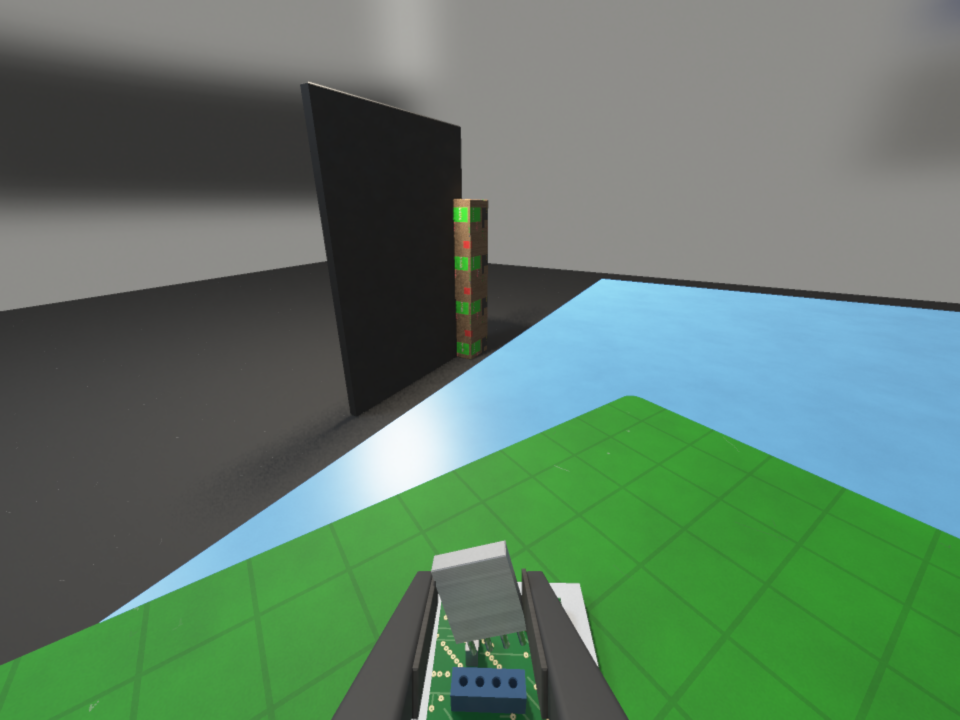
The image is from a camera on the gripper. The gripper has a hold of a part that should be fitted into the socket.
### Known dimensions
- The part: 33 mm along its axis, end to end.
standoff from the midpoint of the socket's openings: 13 mm

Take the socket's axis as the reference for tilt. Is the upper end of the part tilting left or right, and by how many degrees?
Left, 16 degrees

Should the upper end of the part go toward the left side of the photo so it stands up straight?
No
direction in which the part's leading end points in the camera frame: [0.26, 0.94, 0.22]
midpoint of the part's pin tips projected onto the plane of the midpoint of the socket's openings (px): [497, 673]

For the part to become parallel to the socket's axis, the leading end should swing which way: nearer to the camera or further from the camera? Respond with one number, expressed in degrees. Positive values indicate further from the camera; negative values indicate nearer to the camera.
9

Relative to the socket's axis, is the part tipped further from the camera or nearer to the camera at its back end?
further
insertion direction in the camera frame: [0.00, 0.92, 0.39]
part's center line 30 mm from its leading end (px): [471, 564]

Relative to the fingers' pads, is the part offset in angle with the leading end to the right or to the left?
right
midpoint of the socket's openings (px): [488, 682]
